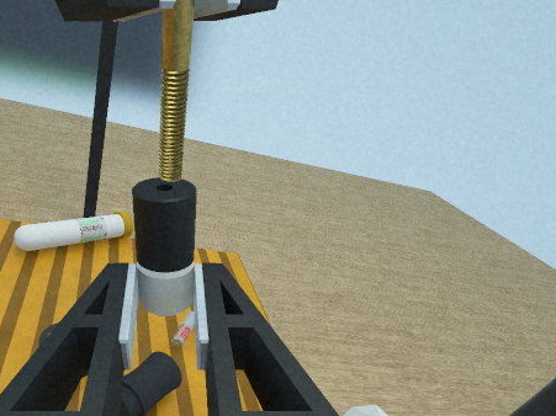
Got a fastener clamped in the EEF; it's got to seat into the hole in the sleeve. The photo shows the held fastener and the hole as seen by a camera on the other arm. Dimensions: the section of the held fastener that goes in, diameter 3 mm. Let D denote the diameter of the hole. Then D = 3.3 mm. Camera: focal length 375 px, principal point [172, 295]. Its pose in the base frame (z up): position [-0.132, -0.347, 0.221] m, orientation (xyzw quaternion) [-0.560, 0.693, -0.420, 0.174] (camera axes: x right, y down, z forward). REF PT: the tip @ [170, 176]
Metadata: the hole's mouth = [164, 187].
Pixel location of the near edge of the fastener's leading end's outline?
[170, 182]

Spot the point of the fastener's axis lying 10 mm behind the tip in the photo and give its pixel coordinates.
[174, 93]

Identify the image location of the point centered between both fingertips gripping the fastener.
[173, 15]

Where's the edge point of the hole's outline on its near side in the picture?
[164, 190]

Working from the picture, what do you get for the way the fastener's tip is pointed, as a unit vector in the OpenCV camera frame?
[-0.05, 0.66, 0.75]

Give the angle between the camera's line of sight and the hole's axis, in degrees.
69.6

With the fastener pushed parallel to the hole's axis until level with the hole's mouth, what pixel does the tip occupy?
[170, 249]

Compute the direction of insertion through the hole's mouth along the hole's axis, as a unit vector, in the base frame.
[-0.08, -0.21, -0.97]

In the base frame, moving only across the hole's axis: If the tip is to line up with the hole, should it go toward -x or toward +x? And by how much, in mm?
24 mm +x

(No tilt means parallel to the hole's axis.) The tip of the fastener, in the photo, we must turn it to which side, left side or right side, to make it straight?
right

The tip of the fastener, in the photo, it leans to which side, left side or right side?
left

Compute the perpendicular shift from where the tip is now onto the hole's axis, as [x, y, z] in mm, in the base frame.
[23.8, -6.8, -0.6]

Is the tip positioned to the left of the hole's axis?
no

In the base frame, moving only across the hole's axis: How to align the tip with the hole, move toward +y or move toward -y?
-y

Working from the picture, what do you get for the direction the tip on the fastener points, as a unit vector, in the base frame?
[0.13, -0.23, -0.96]

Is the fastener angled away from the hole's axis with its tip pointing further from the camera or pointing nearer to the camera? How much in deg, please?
12.2° further

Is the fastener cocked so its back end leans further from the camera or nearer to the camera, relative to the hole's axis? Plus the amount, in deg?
12.2° nearer

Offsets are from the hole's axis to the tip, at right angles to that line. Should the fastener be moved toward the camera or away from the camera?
away from the camera

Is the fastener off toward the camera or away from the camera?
toward the camera
